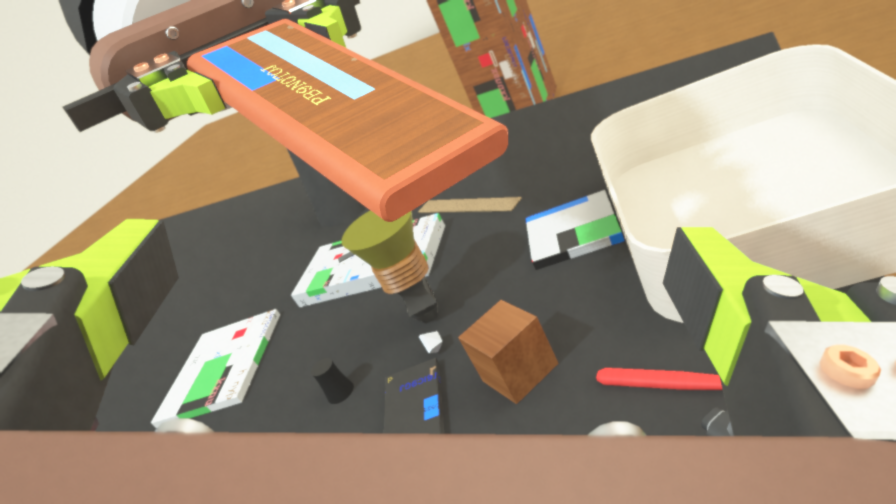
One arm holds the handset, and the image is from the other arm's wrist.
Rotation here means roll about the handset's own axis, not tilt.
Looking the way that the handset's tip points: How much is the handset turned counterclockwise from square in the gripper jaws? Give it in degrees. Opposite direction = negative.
+2
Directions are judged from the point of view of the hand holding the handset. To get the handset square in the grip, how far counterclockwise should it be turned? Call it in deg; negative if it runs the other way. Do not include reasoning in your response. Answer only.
-2
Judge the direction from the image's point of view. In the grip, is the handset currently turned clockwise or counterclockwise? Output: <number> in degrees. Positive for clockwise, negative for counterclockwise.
+2
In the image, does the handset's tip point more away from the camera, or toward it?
Toward
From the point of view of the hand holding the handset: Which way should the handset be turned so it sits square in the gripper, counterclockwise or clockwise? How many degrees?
2° clockwise
